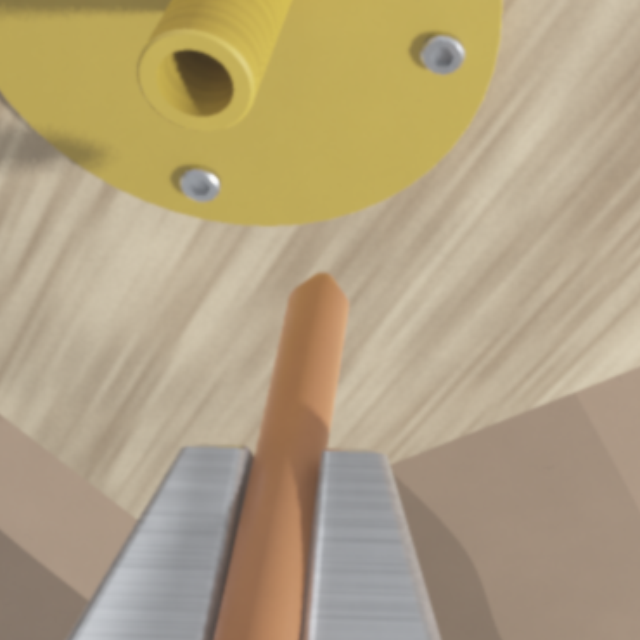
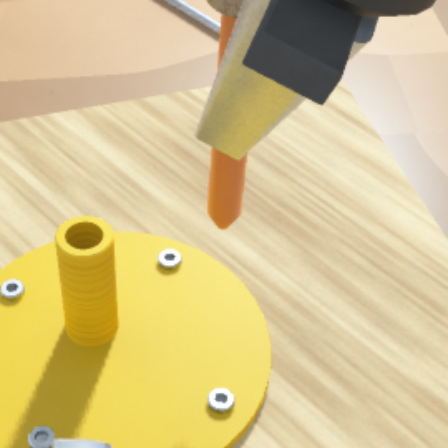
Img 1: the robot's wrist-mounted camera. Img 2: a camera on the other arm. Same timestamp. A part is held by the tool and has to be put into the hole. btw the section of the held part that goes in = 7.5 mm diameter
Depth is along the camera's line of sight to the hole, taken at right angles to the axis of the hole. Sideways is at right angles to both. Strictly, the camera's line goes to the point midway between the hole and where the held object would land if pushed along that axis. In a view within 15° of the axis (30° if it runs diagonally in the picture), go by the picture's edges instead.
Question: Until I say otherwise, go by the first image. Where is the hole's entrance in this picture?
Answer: (195, 83)

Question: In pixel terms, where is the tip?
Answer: (322, 280)

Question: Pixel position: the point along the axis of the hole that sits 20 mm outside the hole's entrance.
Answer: (144, 189)

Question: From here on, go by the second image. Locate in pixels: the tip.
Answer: (222, 225)

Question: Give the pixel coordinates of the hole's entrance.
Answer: (84, 235)

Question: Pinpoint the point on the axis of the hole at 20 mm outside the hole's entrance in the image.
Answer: (78, 166)

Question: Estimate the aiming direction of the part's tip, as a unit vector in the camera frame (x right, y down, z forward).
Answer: [0.02, 0.70, 0.72]

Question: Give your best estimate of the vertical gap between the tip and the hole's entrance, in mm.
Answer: 0 mm

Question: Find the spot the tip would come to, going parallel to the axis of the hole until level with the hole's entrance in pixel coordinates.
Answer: (222, 225)

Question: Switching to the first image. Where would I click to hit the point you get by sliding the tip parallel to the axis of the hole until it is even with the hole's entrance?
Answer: (323, 279)

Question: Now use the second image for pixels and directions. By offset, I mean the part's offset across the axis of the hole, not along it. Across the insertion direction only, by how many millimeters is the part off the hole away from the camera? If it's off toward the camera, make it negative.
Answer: +3 mm

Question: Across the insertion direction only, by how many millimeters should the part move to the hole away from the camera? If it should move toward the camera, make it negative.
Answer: -3 mm

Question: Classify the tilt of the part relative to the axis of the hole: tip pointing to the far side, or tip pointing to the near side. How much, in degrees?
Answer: Near side, 1°

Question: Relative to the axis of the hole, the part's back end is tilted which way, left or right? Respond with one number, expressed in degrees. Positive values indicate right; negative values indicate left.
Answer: +1
